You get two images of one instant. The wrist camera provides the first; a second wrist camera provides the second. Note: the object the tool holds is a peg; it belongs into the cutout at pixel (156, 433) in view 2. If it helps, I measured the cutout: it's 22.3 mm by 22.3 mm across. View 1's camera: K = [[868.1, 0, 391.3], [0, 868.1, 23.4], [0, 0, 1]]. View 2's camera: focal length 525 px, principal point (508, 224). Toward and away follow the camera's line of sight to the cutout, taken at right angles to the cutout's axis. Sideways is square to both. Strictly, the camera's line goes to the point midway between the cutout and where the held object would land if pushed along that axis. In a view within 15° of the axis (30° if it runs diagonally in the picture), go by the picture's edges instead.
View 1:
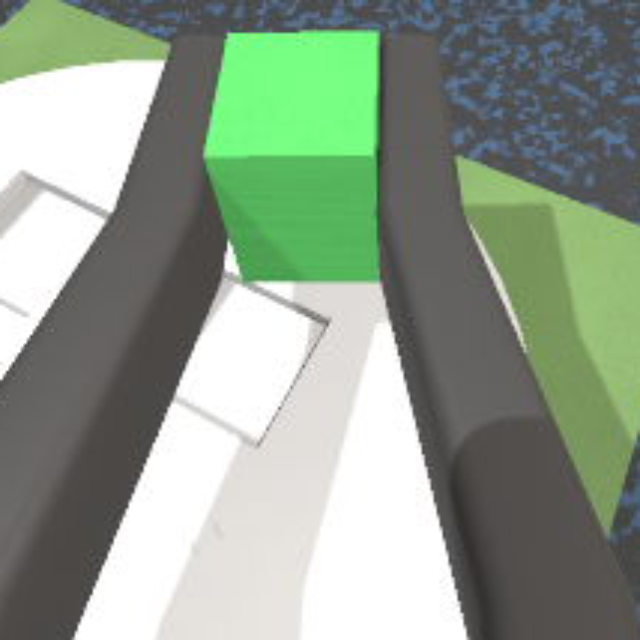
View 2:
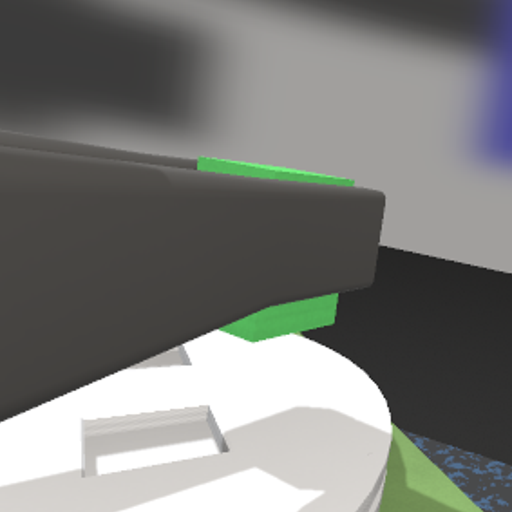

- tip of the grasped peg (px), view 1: (317, 220)
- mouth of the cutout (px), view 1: (235, 347)
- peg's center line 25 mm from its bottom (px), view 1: (300, 115)
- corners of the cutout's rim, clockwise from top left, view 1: (218, 264), (328, 317), (256, 444), (138, 379)
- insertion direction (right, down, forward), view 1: [0.02, 0.70, 0.72]
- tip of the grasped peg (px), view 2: (260, 319)
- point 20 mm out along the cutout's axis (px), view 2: (168, 336)
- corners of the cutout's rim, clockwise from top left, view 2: (84, 417), (208, 402), (230, 449), (85, 475)
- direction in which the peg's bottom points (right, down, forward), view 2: [-0.16, 0.98, 0.07]
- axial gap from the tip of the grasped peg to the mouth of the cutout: 25.9 mm
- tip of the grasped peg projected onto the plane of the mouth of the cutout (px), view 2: (243, 444)
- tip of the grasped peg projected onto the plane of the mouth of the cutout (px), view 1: (330, 302)
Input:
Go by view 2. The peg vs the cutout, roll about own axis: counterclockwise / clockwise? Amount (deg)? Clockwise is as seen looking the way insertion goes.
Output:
counterclockwise, 26.0°
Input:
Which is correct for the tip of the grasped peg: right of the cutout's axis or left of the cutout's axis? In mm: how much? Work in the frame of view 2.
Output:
right, 15.4 mm
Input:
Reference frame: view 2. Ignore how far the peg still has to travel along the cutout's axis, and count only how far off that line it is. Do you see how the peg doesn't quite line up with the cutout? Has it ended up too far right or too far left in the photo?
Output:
It's ended up too far right.
